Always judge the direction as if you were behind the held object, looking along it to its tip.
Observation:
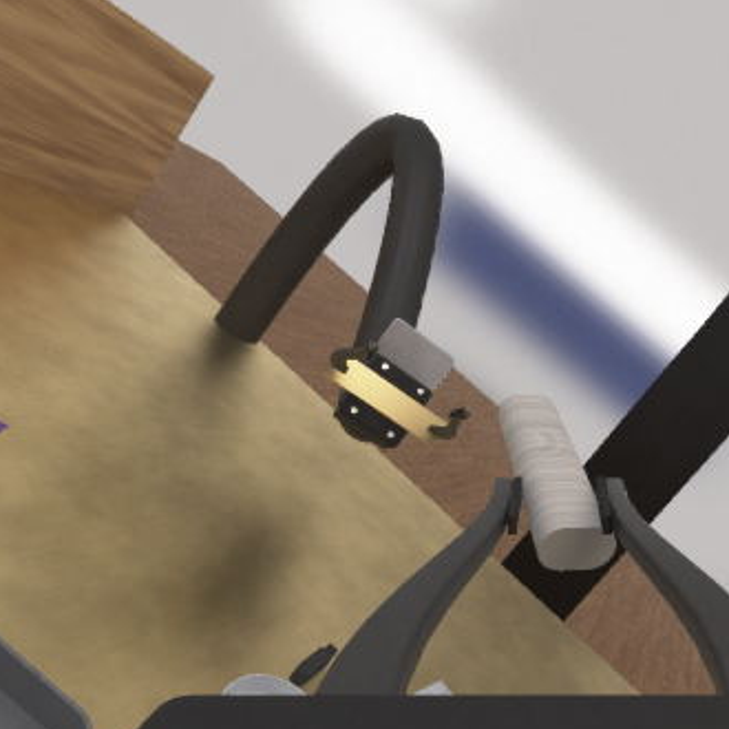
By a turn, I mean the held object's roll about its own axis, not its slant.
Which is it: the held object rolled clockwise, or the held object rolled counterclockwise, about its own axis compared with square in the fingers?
clockwise
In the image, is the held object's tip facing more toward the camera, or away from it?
away
